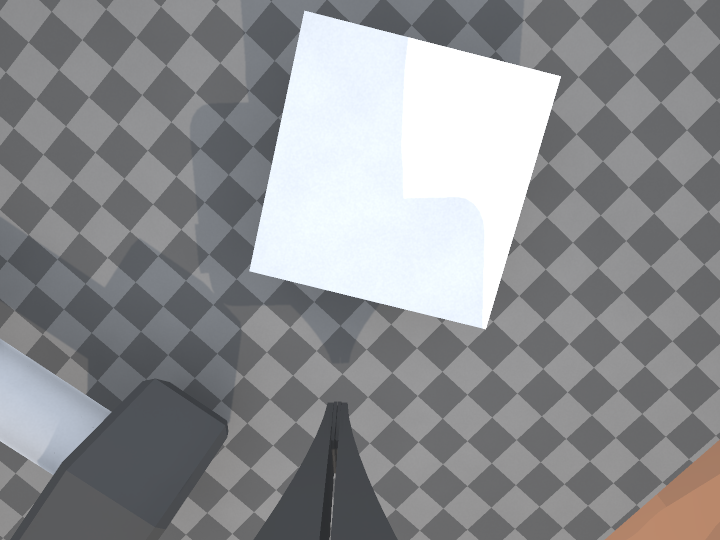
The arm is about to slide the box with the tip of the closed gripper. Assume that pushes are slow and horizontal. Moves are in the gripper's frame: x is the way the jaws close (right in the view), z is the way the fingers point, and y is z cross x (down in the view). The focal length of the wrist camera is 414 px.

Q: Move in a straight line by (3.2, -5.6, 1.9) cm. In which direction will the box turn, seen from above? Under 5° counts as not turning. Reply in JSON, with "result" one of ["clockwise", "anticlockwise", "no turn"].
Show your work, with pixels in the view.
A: The push goes from (338, 417) to (428, 250).
In the view, it goes mostly up.
The center of mass is at (395, 182).
The push's line passes right of the center of mass.
Pushing up, right of the center of mass, turns it counterclockwise.
Answer: {"result": "anticlockwise"}
